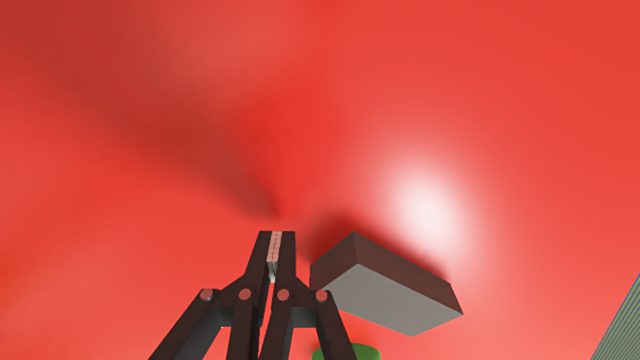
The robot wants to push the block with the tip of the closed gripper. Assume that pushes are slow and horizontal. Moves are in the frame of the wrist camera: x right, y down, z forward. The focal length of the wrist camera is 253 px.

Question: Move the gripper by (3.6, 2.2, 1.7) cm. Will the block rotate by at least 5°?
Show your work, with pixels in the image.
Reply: The push goes from (278, 242) to (343, 272).
In the image, it goes mostly right.
The center of mass is at (385, 290).
The push's line passes through the center of mass.
Pushing right, through the center of mass, slides it with almost no turn.
Answer: No

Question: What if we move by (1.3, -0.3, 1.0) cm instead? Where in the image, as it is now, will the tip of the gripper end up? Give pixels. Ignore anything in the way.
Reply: (303, 233)

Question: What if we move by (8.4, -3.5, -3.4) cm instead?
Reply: (474, 175)

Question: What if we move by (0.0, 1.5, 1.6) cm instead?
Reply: (283, 260)
